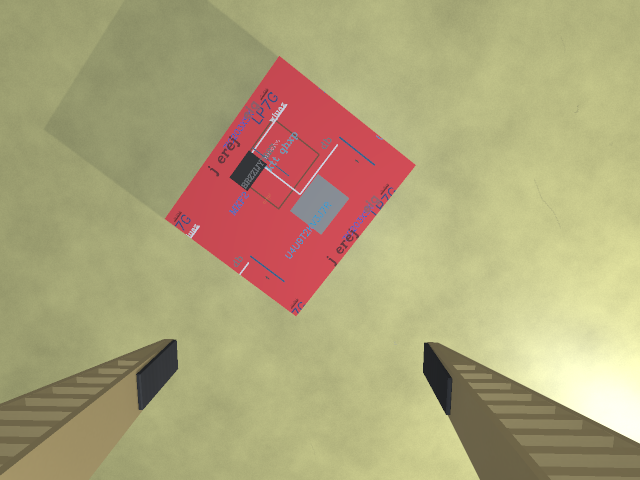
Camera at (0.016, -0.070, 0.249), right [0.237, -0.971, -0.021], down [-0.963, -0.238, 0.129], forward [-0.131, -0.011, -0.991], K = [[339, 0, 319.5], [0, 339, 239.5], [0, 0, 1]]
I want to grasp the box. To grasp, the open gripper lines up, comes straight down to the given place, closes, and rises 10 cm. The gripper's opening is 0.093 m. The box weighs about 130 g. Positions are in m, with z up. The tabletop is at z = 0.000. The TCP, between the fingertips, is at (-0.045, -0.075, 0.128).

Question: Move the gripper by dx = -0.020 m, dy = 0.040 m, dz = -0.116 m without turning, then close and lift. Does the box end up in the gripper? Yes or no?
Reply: No
